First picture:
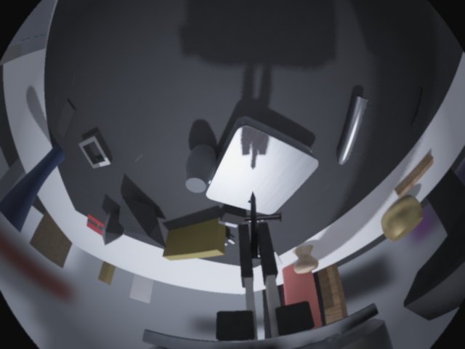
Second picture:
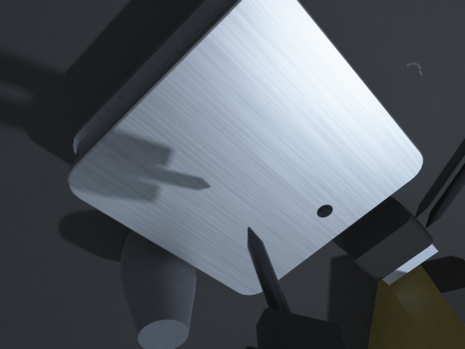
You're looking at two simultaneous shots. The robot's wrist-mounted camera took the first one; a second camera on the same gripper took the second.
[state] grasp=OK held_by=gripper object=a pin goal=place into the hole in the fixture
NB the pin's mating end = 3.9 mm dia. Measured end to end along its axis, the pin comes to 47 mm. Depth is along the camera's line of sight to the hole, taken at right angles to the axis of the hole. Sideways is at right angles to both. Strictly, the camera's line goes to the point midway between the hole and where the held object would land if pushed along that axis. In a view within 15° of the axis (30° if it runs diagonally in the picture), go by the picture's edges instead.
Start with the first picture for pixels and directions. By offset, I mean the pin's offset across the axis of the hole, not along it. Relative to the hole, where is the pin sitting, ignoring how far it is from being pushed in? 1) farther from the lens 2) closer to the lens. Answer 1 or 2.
2

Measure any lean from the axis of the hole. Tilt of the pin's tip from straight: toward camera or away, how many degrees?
Toward, 4°

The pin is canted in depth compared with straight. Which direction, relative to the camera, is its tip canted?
Toward the camera

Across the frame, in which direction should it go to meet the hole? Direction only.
left

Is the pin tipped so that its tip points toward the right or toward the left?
Its tip points toward the right.
